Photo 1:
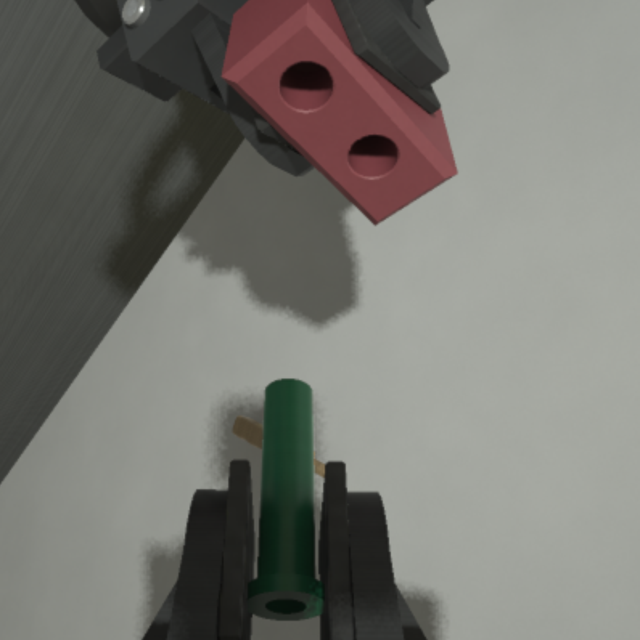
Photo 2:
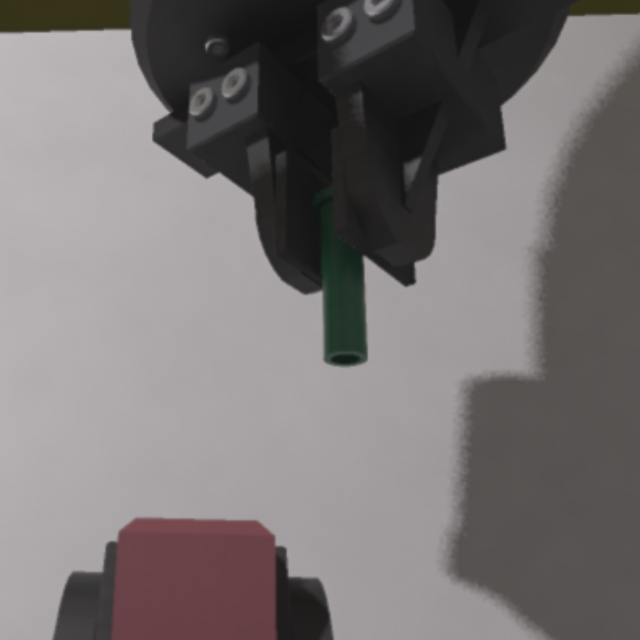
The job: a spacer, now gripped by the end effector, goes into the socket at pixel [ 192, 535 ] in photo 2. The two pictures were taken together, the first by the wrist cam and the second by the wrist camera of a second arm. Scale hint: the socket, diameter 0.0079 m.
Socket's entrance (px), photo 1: (373, 157)
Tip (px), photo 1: (288, 392)
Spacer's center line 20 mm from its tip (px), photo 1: (286, 521)
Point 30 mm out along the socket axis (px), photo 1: (388, 289)
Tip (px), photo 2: (345, 359)
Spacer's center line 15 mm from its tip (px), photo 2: (343, 277)
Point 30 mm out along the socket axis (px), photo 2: (198, 334)
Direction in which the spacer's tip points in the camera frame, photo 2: [-0.05, 0.93, -0.37]
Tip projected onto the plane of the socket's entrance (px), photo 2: (353, 543)
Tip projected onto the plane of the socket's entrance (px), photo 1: (292, 261)
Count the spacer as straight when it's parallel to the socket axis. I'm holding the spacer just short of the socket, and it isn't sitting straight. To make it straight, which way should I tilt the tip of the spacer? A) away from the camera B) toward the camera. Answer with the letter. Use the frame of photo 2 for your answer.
A
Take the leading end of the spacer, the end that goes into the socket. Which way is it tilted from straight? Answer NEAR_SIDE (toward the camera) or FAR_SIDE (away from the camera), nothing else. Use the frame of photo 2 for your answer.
NEAR_SIDE
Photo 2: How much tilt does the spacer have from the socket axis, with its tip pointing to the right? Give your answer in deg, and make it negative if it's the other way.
-1
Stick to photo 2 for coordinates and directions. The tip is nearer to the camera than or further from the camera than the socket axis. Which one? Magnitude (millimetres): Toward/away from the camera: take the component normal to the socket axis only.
10.8 mm further
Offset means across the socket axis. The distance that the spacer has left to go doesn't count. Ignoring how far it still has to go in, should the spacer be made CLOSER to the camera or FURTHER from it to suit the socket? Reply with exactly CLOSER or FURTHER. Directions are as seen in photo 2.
CLOSER
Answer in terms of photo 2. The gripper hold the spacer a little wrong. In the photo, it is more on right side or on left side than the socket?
Right side
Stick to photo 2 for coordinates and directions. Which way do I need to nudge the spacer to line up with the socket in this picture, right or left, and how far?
Left, 23.2 mm
